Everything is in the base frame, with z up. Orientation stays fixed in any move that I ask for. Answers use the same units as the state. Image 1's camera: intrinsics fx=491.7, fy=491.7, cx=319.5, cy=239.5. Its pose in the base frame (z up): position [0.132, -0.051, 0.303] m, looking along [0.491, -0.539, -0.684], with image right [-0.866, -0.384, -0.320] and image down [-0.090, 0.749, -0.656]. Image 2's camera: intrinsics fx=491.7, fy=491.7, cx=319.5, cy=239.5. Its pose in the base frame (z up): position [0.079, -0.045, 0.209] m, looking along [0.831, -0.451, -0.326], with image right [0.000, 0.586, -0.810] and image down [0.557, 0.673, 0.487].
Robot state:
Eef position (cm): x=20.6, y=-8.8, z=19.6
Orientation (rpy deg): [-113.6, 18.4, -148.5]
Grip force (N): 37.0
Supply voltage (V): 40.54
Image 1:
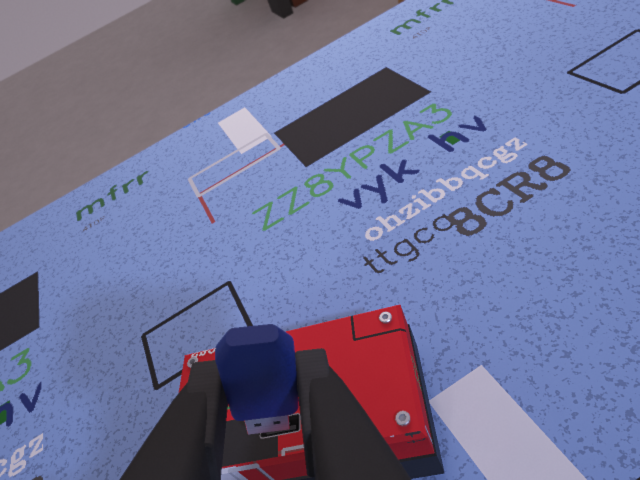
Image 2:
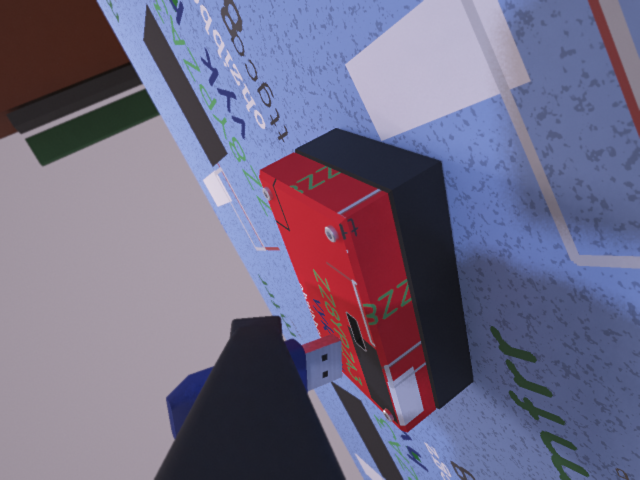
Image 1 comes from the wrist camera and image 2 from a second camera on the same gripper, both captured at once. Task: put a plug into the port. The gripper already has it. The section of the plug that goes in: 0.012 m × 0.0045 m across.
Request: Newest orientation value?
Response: [-113.6, 18.4, -148.5]
